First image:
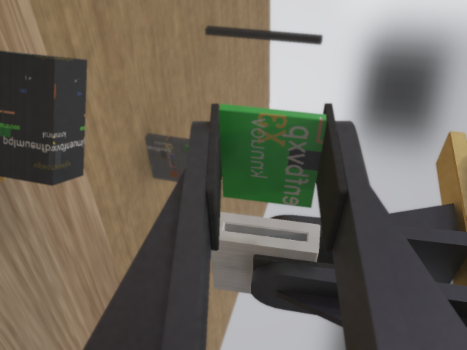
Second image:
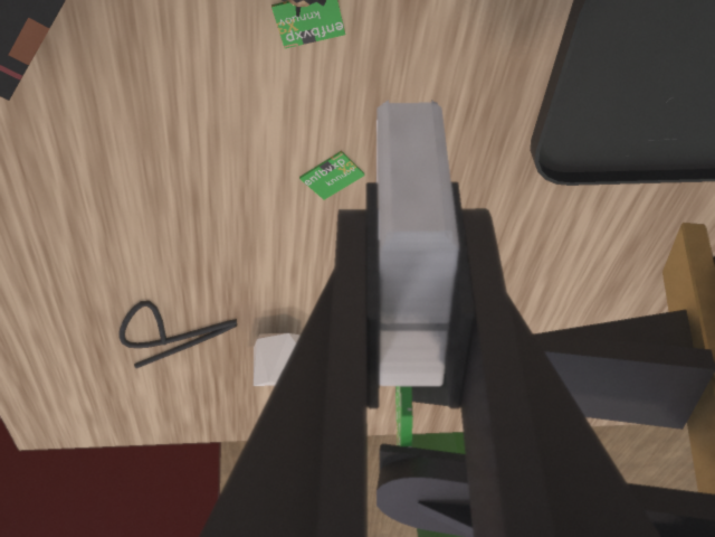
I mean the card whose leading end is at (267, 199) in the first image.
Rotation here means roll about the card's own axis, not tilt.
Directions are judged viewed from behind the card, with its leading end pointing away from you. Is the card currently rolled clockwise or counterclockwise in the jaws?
clockwise
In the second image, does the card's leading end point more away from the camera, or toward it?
toward
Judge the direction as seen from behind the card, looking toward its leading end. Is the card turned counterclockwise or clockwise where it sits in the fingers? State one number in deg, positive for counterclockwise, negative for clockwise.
-9
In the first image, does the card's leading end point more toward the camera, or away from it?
away
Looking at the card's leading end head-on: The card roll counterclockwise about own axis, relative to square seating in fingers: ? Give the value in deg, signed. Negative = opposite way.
9
